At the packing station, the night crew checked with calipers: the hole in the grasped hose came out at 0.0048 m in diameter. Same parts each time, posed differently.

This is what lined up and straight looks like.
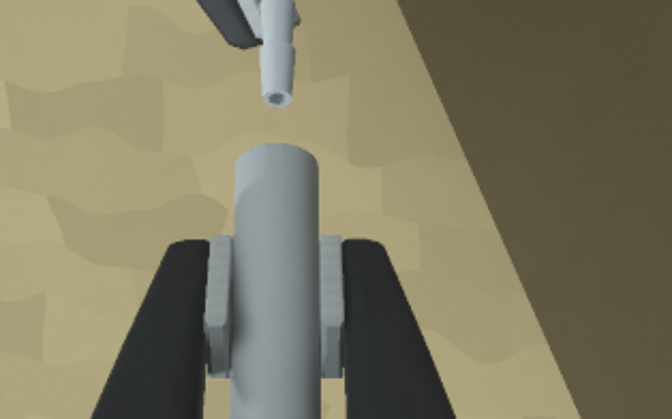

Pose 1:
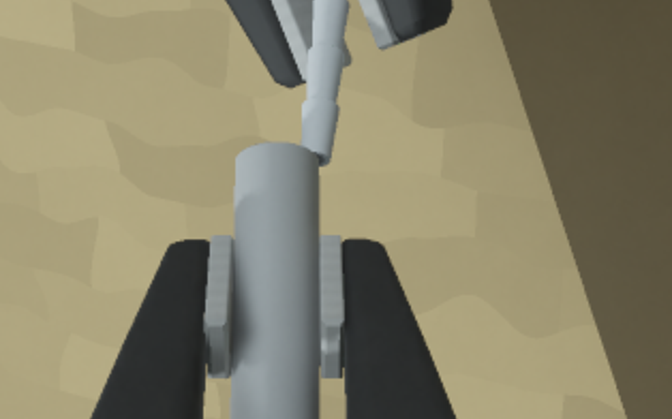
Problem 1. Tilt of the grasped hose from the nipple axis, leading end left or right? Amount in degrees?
left, 5.5 deg
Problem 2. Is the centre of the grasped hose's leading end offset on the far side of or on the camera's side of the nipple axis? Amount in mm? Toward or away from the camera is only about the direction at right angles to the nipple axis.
camera's side, 0.2 mm
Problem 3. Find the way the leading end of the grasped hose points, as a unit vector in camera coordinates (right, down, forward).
[0.00, -0.93, 0.36]

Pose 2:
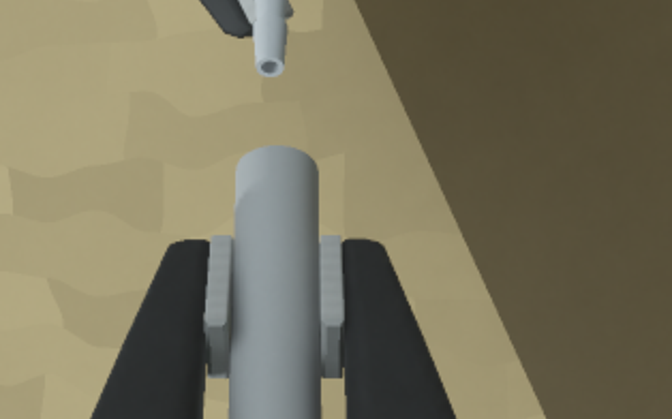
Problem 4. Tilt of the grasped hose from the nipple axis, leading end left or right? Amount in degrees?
0.0 deg
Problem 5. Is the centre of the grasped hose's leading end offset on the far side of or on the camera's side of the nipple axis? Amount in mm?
camera's side, 0.4 mm
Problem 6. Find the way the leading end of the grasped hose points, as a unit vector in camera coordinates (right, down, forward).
[0.00, -0.82, 0.57]

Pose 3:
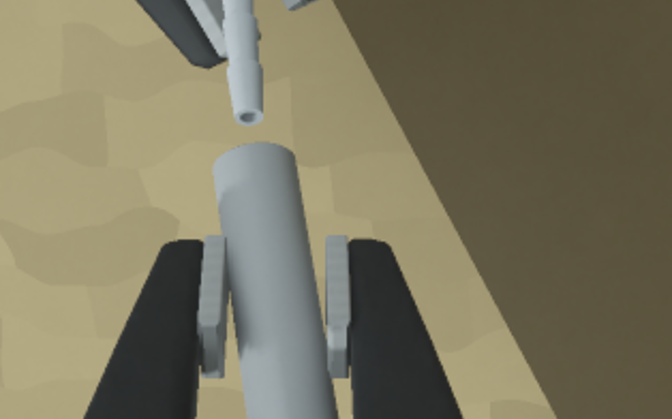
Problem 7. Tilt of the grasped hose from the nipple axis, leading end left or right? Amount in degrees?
left, 2.9 deg
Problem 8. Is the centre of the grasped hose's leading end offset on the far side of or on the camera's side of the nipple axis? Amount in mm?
camera's side, 2.5 mm
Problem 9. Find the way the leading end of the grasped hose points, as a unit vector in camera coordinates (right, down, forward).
[-0.15, -0.91, 0.40]

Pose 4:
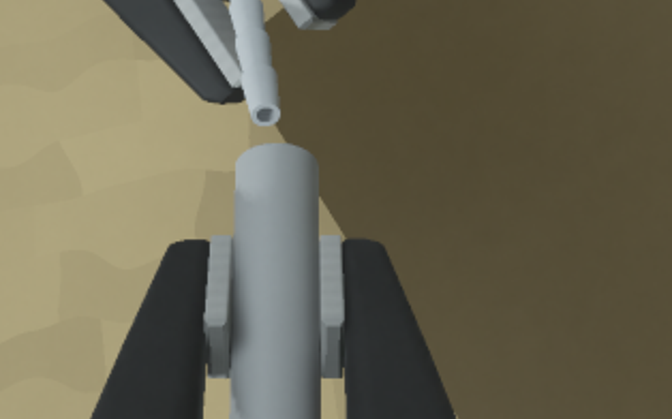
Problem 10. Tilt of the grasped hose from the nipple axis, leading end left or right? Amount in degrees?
right, 8.9 deg
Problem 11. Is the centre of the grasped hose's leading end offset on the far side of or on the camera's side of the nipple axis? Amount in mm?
far side, 1.7 mm
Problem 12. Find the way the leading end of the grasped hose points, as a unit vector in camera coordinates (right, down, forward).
[0.00, -0.88, 0.48]

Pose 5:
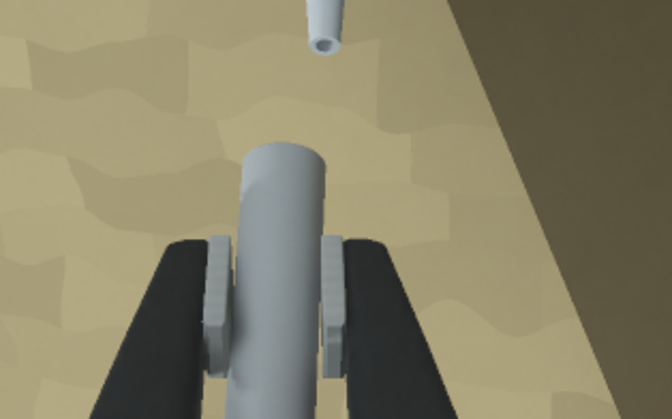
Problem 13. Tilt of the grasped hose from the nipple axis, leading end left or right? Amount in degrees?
right, 1.5 deg
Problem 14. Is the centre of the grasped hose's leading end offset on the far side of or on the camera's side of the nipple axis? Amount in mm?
far side, 9.9 mm
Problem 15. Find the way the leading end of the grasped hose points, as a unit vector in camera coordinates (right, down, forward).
[0.04, -0.90, 0.44]

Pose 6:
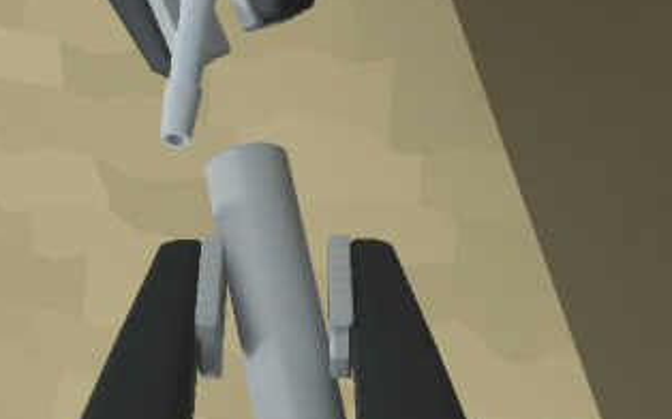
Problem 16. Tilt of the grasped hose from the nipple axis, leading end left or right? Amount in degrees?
left, 18.3 deg
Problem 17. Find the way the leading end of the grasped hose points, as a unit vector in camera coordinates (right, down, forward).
[-0.20, -0.93, 0.31]

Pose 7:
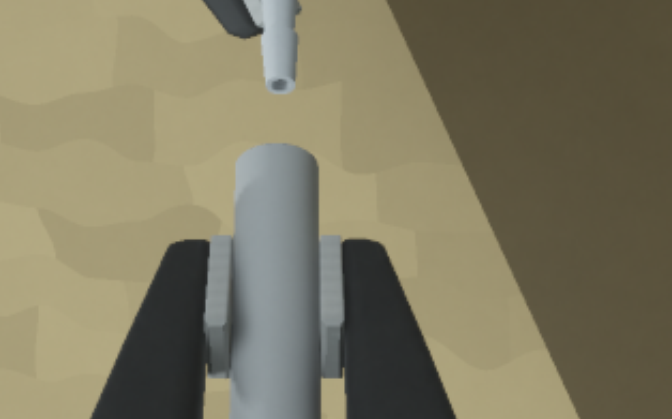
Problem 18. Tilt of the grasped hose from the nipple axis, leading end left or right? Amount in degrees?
right, 1.0 deg
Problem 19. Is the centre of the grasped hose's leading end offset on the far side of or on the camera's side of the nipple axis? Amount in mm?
far side, 4.1 mm
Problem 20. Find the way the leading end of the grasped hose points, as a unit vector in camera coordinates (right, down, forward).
[0.00, -0.88, 0.48]
